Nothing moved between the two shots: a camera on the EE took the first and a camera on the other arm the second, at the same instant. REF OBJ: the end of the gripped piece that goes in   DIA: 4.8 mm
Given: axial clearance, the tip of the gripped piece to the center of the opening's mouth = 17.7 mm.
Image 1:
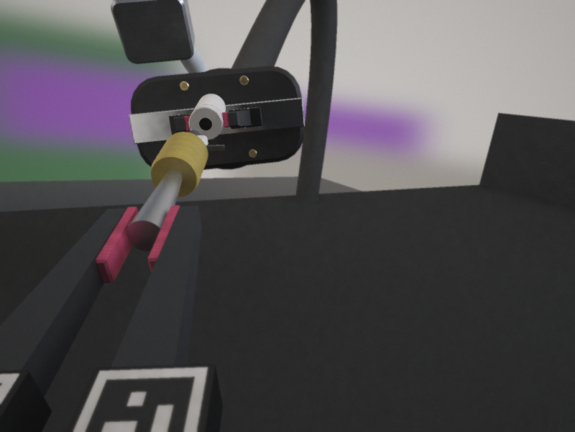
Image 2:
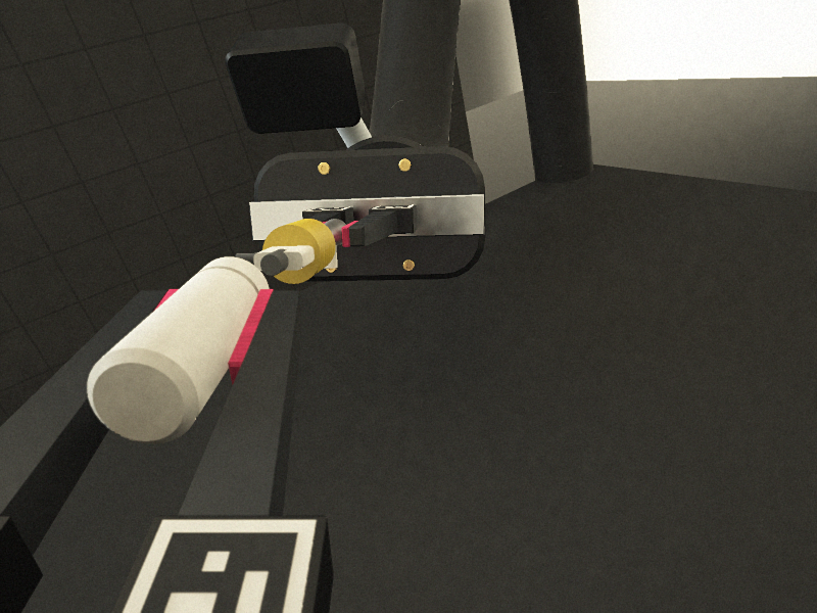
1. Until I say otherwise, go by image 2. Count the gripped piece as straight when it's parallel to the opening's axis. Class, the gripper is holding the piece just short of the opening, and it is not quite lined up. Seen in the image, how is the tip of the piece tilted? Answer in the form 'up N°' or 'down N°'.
up 7°
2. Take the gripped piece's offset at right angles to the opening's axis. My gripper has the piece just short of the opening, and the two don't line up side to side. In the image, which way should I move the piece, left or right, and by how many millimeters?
Left, 2.8 mm
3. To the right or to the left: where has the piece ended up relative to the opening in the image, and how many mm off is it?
To the right, 2.8 mm
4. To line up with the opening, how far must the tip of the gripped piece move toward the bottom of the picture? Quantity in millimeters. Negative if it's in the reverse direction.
-0.4
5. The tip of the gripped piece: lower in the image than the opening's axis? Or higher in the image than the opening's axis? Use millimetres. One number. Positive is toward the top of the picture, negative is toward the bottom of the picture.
-0.4
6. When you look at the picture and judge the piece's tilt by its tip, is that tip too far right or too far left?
The tip is too far left.
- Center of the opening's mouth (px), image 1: [205, 124]
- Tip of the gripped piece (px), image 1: [194, 136]
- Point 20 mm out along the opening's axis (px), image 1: [201, 135]
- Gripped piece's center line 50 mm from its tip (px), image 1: [159, 207]
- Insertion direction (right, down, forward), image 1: [-0.11, -0.41, 0.91]
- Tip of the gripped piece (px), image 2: [270, 265]
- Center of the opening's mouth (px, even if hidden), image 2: [233, 291]
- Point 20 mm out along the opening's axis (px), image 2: [260, 260]
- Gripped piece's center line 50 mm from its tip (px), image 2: [326, 237]
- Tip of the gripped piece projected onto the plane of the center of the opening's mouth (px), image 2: [249, 293]
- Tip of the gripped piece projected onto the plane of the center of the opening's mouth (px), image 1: [198, 125]
